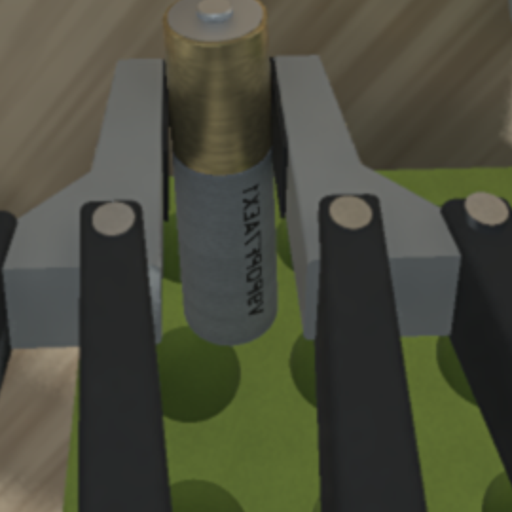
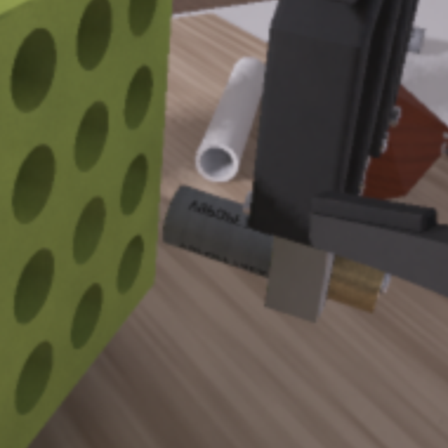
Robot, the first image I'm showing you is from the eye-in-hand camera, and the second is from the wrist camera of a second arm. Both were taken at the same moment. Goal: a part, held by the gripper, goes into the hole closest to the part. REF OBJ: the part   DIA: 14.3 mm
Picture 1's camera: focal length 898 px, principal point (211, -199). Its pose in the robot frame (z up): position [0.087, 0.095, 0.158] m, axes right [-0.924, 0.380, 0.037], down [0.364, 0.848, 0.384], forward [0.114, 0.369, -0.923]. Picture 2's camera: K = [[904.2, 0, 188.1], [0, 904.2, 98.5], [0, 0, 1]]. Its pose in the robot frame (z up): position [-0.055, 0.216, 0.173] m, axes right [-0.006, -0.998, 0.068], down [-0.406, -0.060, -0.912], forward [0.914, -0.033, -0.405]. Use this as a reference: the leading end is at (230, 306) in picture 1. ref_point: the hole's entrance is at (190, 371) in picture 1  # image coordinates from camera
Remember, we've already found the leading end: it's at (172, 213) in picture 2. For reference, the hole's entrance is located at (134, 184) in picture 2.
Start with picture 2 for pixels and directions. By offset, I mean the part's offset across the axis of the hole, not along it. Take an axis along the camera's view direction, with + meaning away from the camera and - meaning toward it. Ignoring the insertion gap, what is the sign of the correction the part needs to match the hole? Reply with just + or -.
+
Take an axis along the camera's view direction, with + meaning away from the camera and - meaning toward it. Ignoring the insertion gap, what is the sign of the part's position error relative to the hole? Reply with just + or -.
-
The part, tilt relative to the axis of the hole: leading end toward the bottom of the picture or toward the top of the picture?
up
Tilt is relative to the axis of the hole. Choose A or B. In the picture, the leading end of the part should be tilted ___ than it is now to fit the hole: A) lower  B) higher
A
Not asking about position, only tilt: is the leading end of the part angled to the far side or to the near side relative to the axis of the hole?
near side
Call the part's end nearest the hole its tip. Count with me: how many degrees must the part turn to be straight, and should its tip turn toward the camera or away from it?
5.3 degrees, away from the camera.
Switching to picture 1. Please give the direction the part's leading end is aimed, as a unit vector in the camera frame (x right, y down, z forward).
[0.05, 0.95, 0.30]
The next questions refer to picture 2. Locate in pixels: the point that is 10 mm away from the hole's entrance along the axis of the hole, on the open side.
(172, 194)
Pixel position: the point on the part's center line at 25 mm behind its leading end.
(274, 247)
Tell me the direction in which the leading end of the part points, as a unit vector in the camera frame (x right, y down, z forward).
[-0.93, -0.28, 0.24]
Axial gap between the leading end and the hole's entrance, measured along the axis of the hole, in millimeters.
13 mm
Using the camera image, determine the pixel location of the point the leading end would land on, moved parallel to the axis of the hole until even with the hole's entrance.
(123, 199)
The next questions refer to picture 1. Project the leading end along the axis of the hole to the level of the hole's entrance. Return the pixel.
(229, 364)
